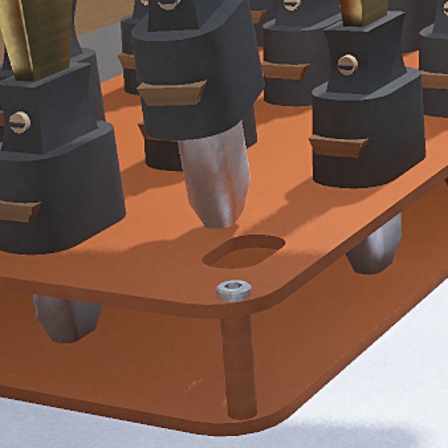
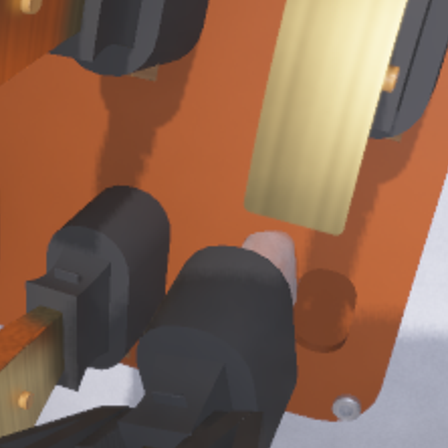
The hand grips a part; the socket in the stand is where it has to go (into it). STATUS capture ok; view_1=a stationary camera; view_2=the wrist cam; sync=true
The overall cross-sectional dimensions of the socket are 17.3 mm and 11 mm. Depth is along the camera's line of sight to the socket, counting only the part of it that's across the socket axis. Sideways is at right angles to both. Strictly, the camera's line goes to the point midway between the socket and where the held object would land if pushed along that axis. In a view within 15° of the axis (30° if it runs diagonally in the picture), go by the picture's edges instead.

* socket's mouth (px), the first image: x=243, y=251
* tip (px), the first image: x=224, y=216
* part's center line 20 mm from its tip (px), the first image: x=206, y=112
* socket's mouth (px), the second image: x=322, y=312
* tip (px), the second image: x=279, y=255
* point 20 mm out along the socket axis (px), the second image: x=299, y=374
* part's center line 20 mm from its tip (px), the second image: x=242, y=326
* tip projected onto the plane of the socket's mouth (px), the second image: x=281, y=250
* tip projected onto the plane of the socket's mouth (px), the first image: x=225, y=227

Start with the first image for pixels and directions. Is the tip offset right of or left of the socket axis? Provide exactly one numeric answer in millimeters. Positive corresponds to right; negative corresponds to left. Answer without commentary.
-3.0

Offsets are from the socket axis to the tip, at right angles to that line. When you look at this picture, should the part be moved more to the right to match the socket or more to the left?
right

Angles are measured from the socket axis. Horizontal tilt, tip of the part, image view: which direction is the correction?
Left

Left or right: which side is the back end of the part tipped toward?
Left

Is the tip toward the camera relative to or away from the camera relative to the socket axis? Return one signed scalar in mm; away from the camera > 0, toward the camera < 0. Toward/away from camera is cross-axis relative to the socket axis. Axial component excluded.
13.2

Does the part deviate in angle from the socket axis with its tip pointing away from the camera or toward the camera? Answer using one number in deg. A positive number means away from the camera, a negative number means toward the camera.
6.1

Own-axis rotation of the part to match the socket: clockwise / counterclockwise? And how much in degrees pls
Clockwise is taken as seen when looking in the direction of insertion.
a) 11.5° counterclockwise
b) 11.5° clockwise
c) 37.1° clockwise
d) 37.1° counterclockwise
b

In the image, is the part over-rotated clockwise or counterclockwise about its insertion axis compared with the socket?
counterclockwise

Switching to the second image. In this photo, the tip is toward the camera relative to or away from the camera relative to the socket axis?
toward

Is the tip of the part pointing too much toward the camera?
Yes
